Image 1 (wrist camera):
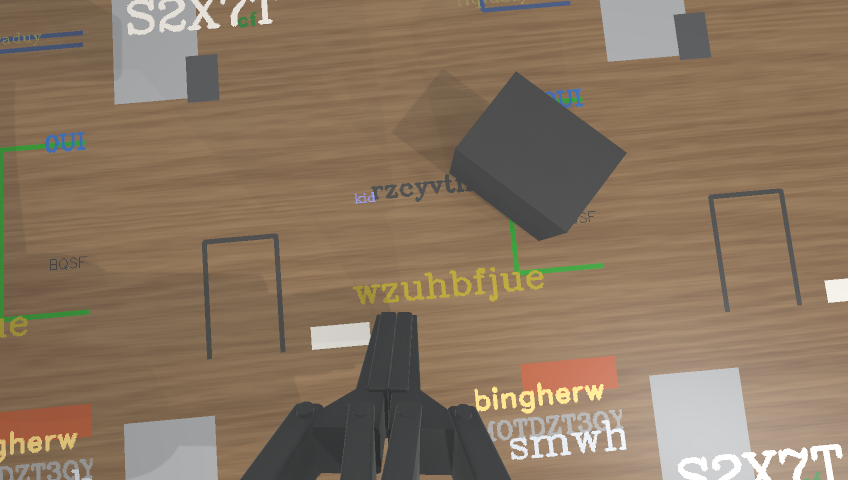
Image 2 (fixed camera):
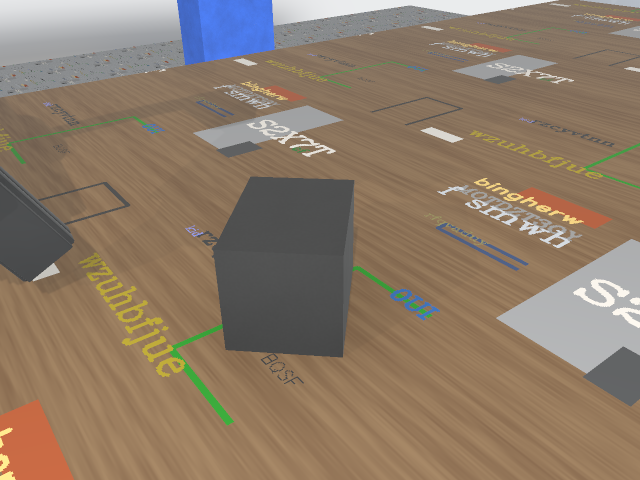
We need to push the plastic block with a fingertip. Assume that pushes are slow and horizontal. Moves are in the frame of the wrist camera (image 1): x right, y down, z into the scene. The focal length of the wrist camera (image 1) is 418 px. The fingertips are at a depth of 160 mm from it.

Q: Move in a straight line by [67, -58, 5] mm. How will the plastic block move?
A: It slides, and turns counterclockwise by about 50° (seen from above).
